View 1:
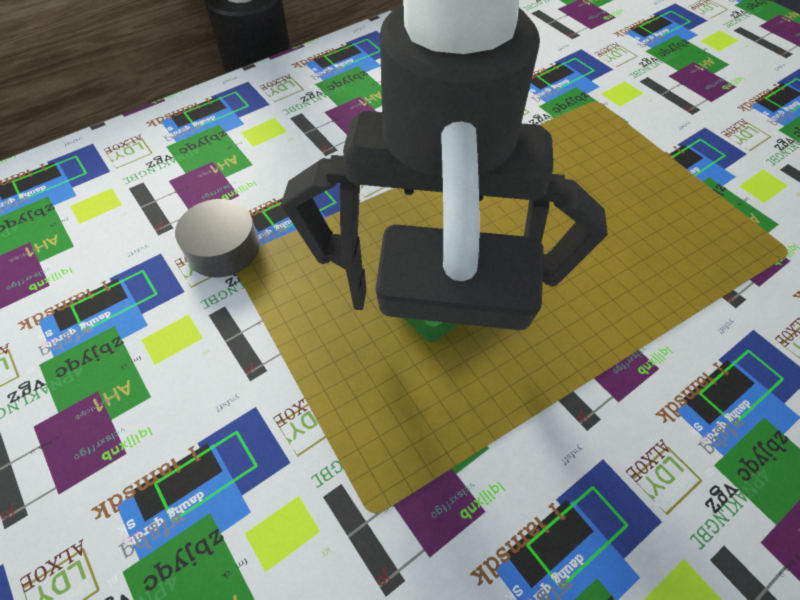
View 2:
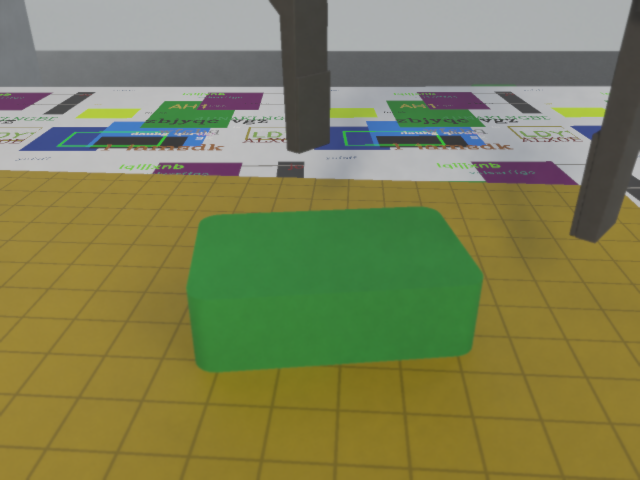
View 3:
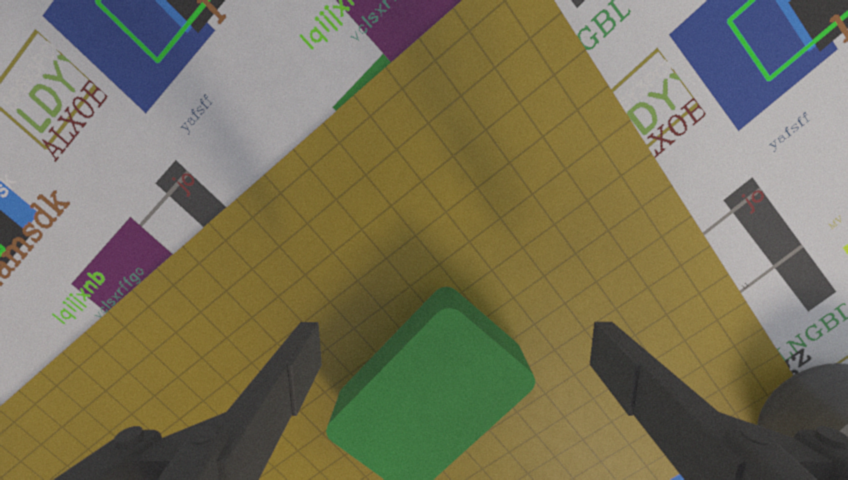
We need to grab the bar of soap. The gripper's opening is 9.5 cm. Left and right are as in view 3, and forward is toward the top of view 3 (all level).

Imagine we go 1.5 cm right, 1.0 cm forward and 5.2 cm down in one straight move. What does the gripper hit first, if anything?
The table
